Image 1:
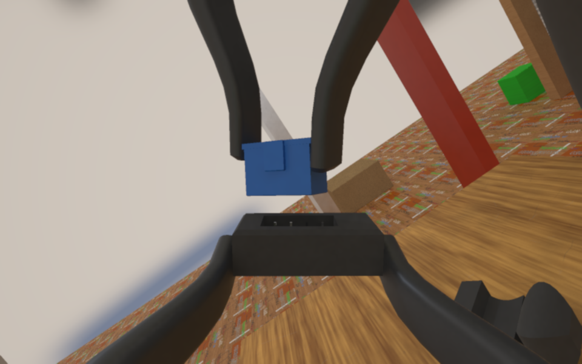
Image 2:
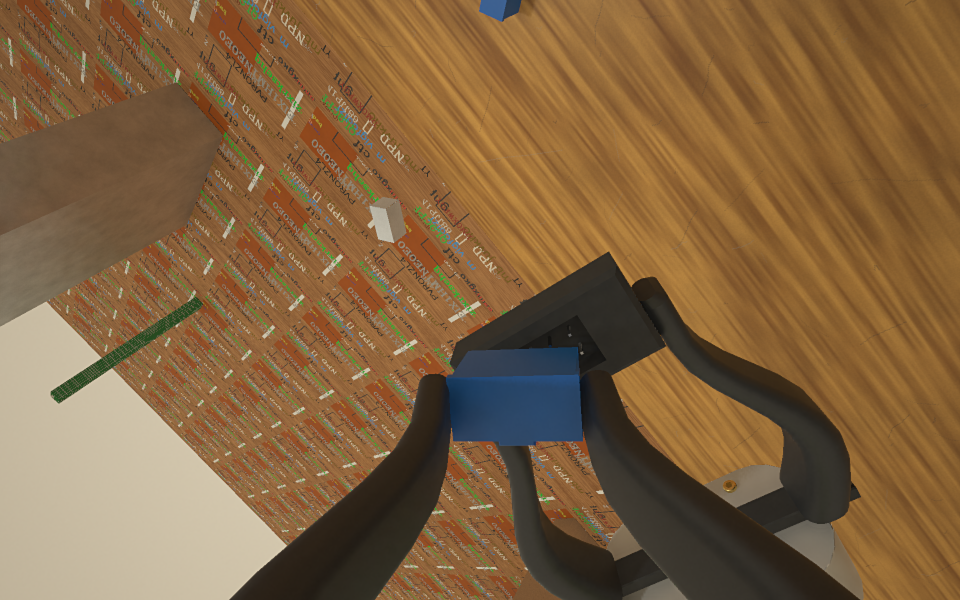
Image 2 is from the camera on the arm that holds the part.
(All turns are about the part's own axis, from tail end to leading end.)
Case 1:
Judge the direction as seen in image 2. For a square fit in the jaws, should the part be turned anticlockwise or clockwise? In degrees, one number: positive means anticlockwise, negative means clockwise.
-4
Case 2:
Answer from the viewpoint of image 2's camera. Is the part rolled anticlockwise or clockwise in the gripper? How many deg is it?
anticlockwise, 4°
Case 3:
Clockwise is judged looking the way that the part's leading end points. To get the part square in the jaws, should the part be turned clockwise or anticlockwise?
clockwise
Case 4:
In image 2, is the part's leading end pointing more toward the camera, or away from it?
away
